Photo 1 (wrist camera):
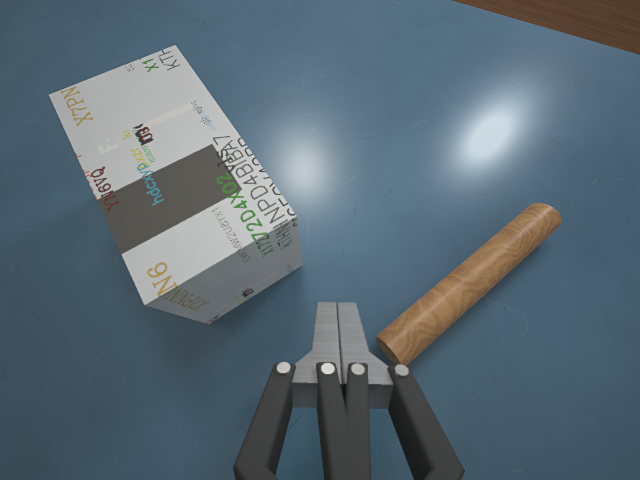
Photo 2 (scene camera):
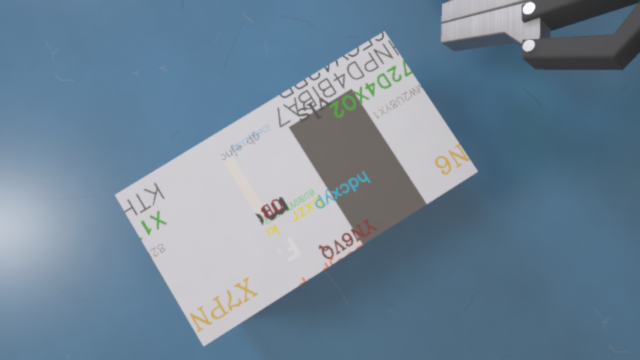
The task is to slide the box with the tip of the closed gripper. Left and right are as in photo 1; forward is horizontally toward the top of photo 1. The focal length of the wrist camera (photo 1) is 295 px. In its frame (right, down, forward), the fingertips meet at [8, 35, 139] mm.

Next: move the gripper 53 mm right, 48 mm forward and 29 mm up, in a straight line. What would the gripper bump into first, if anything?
Nothing
